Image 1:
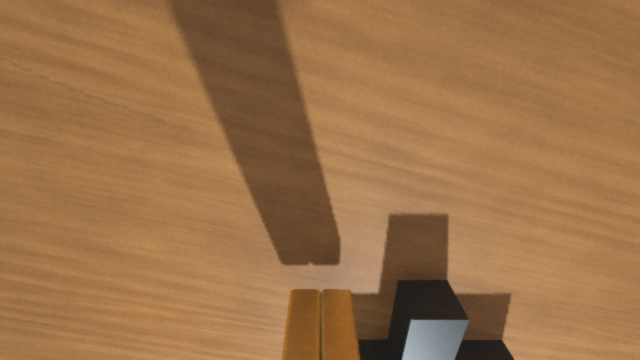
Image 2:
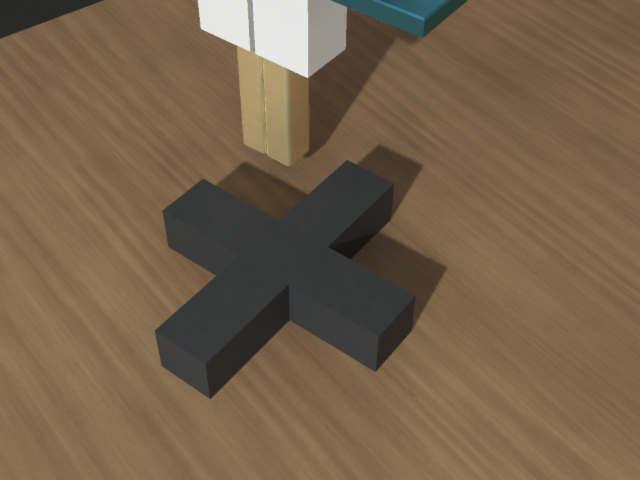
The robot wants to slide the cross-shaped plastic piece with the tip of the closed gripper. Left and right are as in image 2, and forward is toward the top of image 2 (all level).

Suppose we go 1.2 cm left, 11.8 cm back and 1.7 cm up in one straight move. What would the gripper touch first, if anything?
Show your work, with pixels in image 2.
Path of the gripper's tip: [276, 146] to [210, 401]
Height above the table: 0.8 cm to 2.5 cm
After 3.4 cm, a finger hits the cross-shaped plastic piece at [245, 209].
Answer: The cross-shaped plastic piece
